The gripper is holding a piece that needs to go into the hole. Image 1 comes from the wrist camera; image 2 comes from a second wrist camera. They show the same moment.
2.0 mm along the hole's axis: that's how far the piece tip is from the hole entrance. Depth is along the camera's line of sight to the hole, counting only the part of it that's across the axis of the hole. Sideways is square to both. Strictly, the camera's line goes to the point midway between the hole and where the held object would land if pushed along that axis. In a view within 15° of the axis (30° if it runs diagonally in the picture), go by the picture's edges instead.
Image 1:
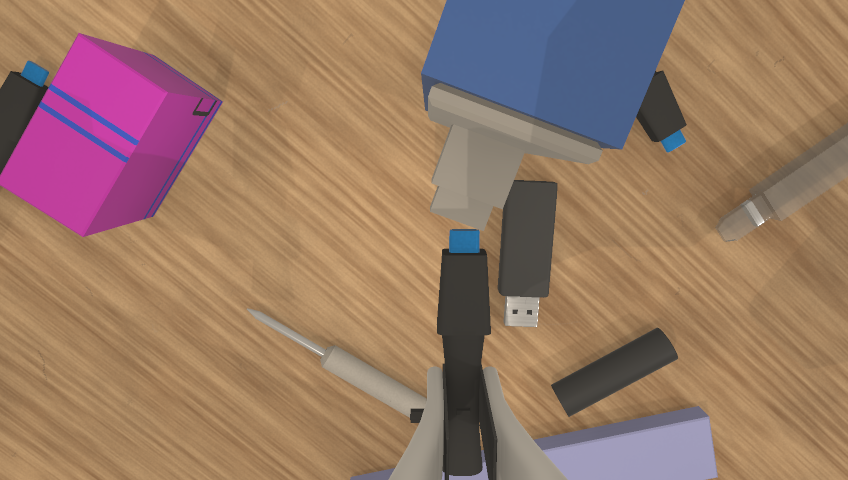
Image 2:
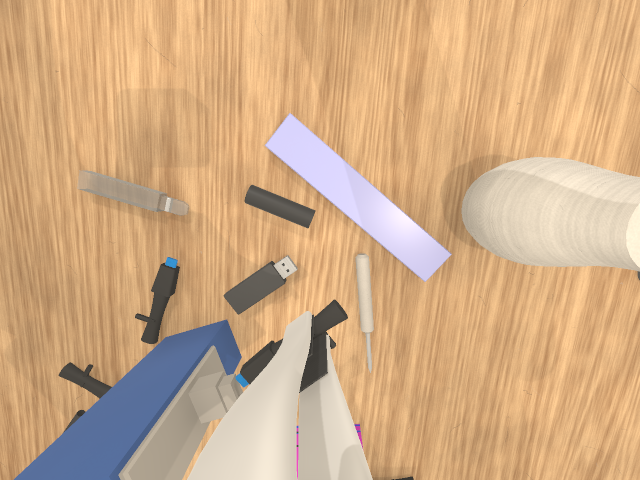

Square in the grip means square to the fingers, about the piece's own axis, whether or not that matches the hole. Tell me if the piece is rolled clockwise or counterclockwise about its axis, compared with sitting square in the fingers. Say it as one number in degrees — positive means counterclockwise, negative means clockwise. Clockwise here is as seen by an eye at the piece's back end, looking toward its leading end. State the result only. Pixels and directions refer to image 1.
0
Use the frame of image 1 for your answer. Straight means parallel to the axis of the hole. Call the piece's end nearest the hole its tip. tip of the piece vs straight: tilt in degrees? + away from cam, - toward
-4°
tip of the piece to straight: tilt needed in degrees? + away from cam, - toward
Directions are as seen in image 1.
+4°
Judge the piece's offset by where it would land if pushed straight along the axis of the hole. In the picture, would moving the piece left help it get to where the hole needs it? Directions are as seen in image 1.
Yes
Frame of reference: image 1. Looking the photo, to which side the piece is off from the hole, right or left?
Right
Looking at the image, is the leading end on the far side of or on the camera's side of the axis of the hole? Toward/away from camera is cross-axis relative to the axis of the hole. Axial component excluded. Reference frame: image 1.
far side
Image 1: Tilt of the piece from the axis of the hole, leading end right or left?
left
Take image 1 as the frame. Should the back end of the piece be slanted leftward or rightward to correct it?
It should be slanted leftward.
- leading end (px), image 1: (464, 229)
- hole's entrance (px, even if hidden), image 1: (456, 218)
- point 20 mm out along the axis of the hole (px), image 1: (428, 292)
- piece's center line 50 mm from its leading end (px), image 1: (462, 412)
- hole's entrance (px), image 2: (237, 389)
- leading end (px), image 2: (239, 381)
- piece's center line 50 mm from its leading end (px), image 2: (315, 327)
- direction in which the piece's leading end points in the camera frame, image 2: [-0.79, 0.60, 0.10]
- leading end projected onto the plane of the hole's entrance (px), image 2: (236, 382)
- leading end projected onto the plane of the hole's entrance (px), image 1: (467, 222)
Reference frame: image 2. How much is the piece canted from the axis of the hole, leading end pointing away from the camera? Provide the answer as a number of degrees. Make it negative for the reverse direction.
10
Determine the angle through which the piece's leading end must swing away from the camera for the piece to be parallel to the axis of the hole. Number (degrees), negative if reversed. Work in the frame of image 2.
-10
